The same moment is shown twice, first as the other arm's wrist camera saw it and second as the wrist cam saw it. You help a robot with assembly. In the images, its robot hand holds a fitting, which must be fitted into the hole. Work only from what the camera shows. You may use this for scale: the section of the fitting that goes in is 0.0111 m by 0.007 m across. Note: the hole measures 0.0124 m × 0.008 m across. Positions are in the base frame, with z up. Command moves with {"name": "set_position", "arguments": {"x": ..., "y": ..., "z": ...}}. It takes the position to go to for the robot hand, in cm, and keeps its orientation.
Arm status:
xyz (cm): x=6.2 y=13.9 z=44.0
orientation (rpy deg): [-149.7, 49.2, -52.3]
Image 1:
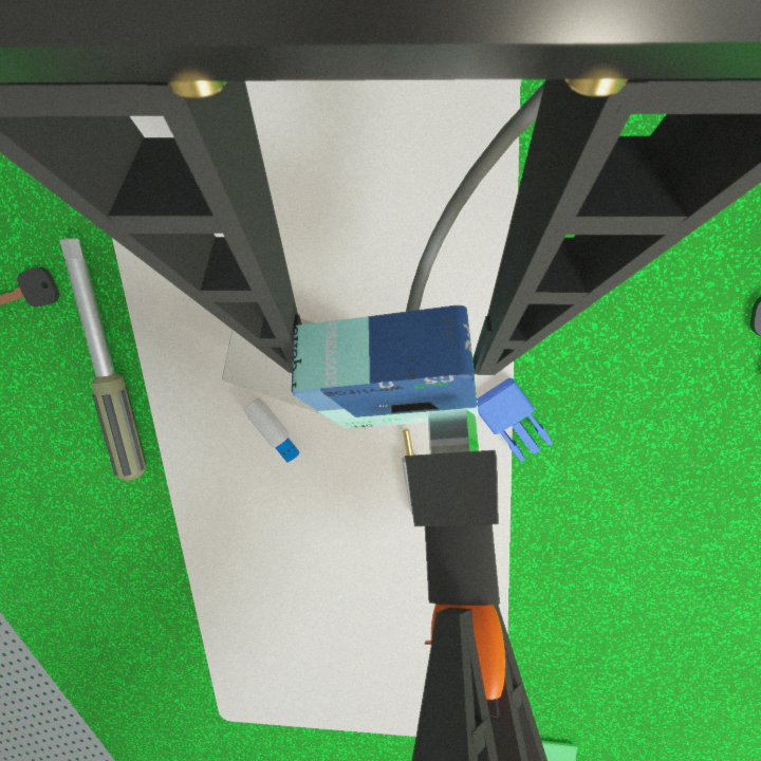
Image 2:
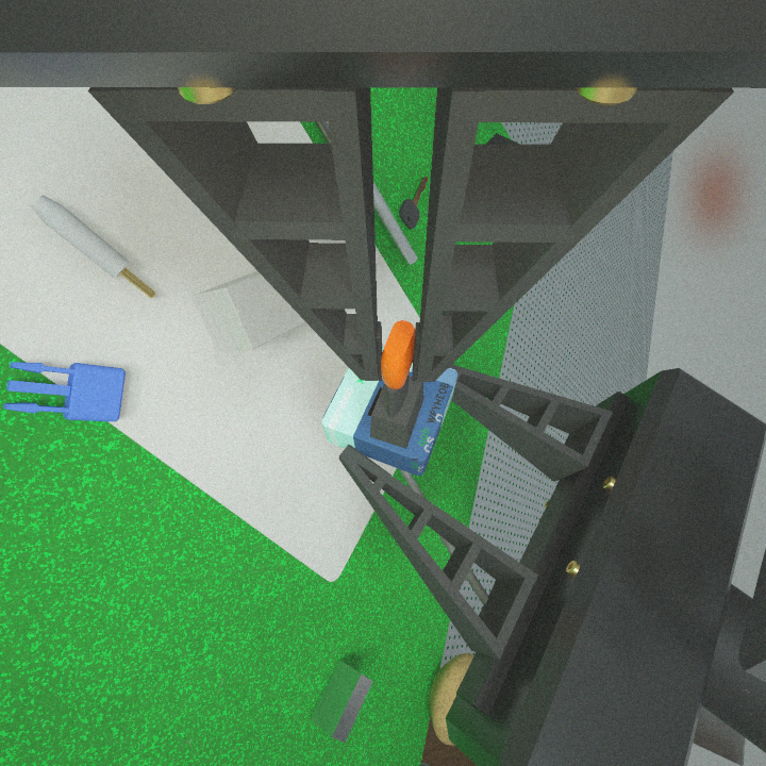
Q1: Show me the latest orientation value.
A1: [-149.7, 49.2, -52.3]
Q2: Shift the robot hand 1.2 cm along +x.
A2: {"name": "set_position", "arguments": {"x": 7.4, "y": 13.9, "z": 44.0}}
